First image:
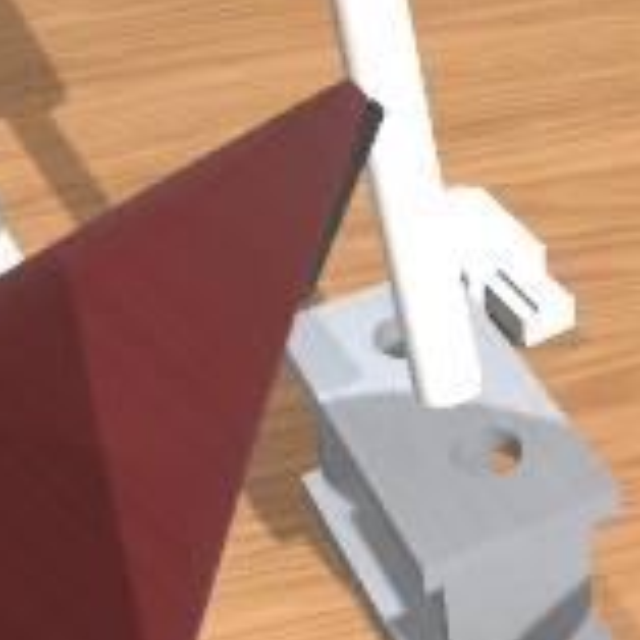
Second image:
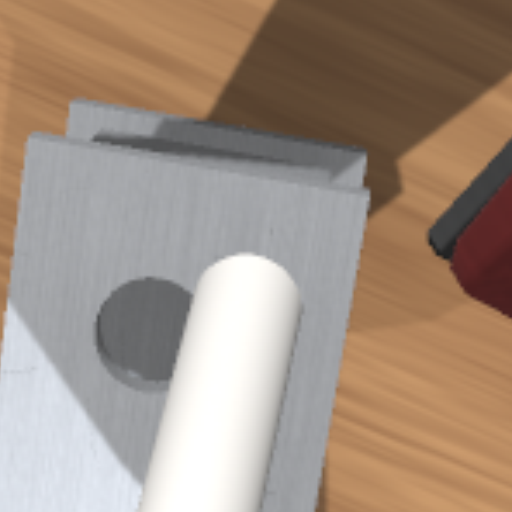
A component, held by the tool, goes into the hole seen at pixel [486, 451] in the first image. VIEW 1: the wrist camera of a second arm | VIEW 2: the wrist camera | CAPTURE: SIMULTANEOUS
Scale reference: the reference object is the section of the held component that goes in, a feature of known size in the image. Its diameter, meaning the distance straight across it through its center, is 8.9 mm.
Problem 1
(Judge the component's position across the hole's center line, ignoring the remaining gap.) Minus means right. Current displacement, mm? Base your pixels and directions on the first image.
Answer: 4.5 mm

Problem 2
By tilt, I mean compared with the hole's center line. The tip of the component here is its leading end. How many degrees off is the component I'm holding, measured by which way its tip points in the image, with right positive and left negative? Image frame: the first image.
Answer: 7.7°

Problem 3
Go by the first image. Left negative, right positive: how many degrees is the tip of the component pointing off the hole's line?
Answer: 7.7°

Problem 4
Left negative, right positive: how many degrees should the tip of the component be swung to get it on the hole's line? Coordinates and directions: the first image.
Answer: -7.7°

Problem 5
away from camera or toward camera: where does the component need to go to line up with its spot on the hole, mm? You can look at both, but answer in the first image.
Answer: away from camera, 11.1 mm

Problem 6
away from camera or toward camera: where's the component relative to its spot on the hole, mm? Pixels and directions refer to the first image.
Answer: toward camera, 11.1 mm

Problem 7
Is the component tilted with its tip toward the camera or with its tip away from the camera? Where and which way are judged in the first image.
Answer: It's tilted 22.9° with its tip toward the camera.

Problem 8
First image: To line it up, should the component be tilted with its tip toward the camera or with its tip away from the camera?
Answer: Tilt it 22.9° with its tip away from the camera.

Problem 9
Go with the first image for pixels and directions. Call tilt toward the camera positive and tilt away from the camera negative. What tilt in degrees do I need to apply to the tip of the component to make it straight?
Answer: -22.9°
